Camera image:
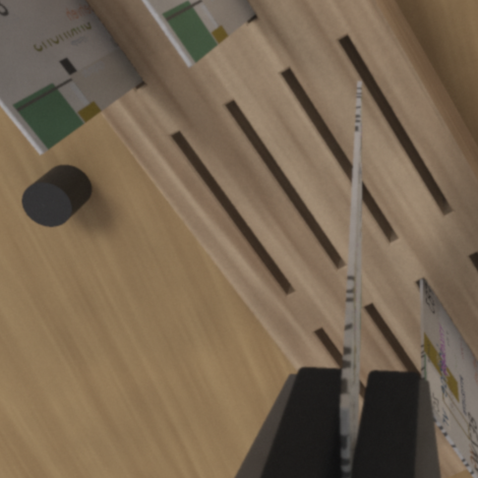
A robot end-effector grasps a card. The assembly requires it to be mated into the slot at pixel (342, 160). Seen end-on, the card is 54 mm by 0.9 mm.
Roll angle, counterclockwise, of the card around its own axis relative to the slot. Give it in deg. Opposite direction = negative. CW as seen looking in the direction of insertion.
-31

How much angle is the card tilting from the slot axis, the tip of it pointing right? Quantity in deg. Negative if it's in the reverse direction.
-5

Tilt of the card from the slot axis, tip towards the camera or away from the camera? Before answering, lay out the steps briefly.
Tip at x=359, y=193
50 mm back along its center line: x=354, y=353
If it were straight, that would be at x=337, y=319
The difference has a component of 32.1 px away from the camera
At about 5.25 px/mm, that's 32.1 / 5.25 = 6.1 mm
Its rear end leans asin(6.1 / 50) = 7° that way, so its tip points towards the camera
So: Towards

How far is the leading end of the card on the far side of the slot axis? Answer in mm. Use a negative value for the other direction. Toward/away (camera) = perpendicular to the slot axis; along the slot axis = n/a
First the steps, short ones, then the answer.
Tip at x=359, y=193, slot at x=342, y=160
Gap along the axis ≈ 33.2 mm
Pushed straight in, it lands at x=368, y=144
Its miss has a component of 21.6 px towards the camera
Scale that way ≈ 3.51 px/mm
Offset = 21.6 / 3.51 = 6.2 mm
So: -6.2
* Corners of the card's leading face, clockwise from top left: x=357, y=87, x=361, y=87, x=361, y=284, x=357, y=284
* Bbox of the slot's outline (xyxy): [280, 68, 399, 243]
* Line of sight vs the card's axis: 31 deg
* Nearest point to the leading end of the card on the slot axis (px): x=328, y=212
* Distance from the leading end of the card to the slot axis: 8.5 mm
